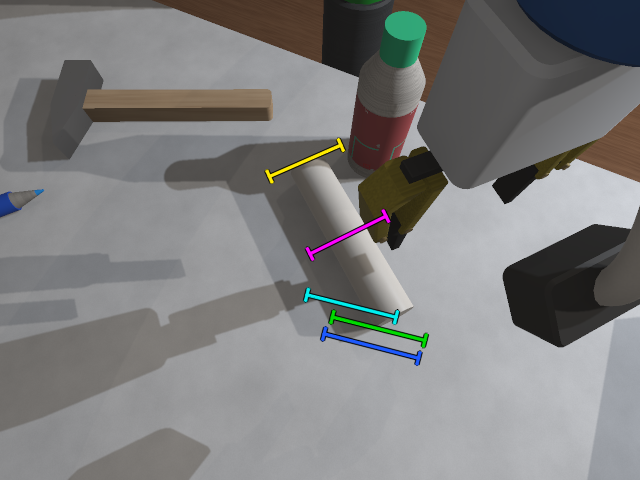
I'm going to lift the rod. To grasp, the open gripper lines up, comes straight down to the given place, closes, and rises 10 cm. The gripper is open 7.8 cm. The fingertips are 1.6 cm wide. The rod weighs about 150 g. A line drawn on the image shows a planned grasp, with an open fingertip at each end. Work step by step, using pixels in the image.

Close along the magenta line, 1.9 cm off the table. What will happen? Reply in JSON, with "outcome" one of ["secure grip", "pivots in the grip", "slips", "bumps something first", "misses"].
Open fingertips: [309, 253] and [385, 216]
Way in: clear.
The fingers overlap it by 1.7 cm from their tips.
Width at the pads: 3.5 cm
Once gripped, the pads press on it about 5° from head-on.
Weight: about 150 g
Center of mass: [347, 236], 0.1 cm horizontally from the middle of where it's gripped
The pads can hold that.
Answer: {"outcome": "secure grip"}
